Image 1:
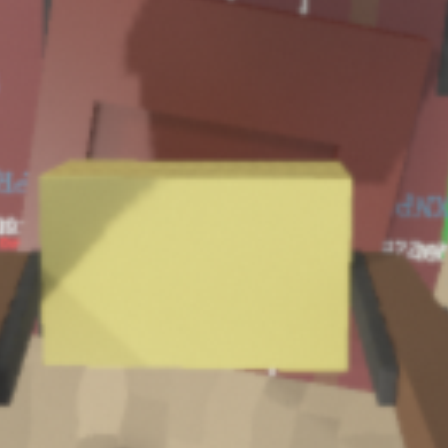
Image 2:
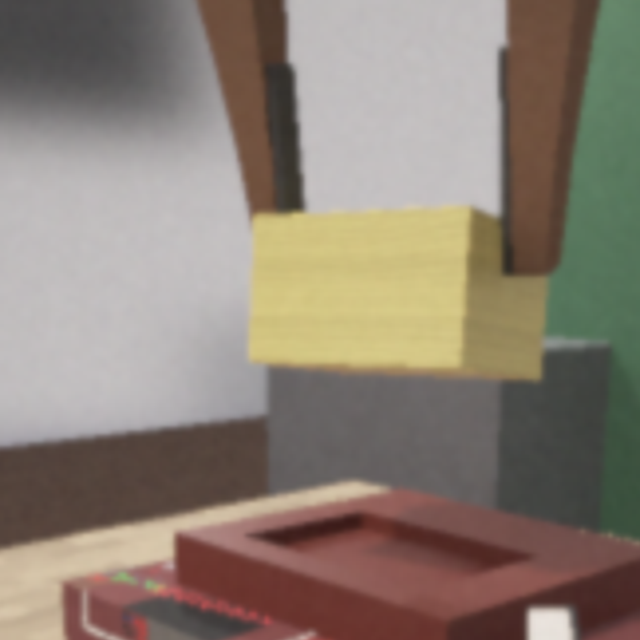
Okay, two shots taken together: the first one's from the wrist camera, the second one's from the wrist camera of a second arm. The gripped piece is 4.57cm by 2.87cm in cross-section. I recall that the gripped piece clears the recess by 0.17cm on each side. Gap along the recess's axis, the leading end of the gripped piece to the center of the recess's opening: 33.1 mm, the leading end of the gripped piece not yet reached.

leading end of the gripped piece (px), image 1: (203, 245)
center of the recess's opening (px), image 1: (203, 200)
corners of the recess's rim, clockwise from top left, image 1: (94, 100), (339, 144), (306, 294), (71, 254)
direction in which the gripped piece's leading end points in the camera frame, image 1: [0.05, -0.16, 0.99]
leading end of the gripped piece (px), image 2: (394, 371)
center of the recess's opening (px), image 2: (388, 545)
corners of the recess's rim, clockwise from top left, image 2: (241, 535), (362, 510), (540, 556), (421, 590)
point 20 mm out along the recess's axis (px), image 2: (389, 442)
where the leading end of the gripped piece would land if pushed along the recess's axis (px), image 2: (392, 544)
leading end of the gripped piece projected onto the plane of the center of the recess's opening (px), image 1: (204, 195)
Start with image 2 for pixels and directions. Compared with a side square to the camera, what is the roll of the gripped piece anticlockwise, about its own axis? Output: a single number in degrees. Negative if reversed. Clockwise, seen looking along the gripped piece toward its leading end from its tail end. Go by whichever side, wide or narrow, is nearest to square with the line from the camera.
-35
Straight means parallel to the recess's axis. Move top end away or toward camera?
toward
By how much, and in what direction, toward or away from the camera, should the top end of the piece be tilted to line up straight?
8° toward the camera
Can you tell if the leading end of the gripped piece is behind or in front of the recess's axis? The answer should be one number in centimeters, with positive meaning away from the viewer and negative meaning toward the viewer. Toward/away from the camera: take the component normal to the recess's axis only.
0.08
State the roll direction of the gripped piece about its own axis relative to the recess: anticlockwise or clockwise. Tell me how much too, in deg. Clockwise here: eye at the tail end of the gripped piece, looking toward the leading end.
10° anticlockwise
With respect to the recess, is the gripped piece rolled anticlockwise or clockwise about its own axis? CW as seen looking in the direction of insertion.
anticlockwise
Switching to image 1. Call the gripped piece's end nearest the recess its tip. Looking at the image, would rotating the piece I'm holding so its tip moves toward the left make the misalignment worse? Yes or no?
No
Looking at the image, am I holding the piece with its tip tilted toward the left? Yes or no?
No
